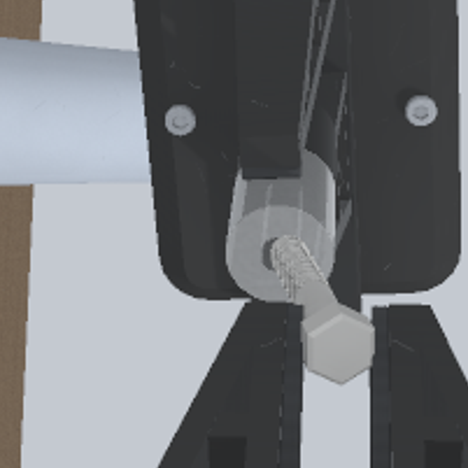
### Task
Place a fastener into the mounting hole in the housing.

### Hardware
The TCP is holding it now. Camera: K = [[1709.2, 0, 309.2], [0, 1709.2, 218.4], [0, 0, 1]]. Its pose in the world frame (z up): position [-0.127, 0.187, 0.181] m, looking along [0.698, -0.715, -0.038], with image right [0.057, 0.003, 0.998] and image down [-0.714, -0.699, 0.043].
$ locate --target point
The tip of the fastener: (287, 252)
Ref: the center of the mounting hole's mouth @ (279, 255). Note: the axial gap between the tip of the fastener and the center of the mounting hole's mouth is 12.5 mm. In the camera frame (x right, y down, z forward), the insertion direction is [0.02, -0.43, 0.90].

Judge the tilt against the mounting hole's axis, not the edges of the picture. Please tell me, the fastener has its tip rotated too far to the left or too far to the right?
Too far to the left.

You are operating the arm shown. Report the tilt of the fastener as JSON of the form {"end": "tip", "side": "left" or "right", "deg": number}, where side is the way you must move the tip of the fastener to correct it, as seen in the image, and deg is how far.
{"end": "tip", "side": "right", "deg": 12.1}

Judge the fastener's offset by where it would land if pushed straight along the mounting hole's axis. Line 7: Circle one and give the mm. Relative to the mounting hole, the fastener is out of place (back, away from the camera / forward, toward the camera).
Forward, toward the camera, 7 mm

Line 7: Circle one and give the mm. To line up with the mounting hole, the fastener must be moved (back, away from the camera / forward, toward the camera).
Back, away from the camera, 7 mm

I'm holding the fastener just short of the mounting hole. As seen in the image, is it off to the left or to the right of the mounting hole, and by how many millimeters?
To the right, 1 mm

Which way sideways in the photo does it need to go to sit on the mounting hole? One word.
left

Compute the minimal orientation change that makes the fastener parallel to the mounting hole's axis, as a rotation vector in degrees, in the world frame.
[-4, -12, 7]

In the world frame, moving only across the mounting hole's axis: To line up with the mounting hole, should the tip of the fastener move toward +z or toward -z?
-z

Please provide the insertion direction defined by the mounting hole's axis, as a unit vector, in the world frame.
[0.94, -0.34, -0.03]

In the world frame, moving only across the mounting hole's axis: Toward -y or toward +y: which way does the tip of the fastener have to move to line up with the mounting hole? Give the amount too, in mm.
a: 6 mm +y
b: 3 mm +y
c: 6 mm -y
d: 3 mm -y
c

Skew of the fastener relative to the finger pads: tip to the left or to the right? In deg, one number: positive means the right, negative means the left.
-12.7

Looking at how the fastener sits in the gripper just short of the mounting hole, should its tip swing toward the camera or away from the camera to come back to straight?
Its tip should swing 7.6° toward the camera.

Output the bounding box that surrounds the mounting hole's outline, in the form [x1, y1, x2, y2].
[260, 237, 299, 272]

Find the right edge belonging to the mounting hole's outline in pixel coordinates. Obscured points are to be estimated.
(299, 256)

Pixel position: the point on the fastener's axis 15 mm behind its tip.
(316, 304)

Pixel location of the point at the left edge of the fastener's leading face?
(269, 252)

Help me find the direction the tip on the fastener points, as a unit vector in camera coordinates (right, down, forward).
[-0.20, -0.32, 0.93]

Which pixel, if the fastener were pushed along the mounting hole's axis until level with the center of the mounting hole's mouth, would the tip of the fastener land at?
(291, 201)
